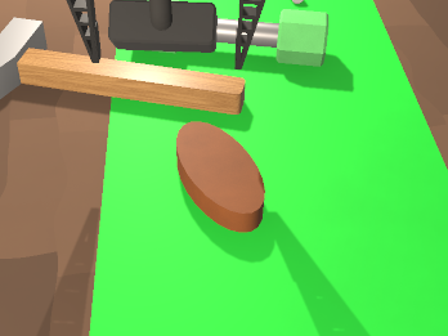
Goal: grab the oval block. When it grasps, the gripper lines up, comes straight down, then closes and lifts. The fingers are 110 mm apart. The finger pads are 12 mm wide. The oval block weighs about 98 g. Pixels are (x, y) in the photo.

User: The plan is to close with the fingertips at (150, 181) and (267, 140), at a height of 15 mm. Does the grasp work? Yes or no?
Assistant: Yes
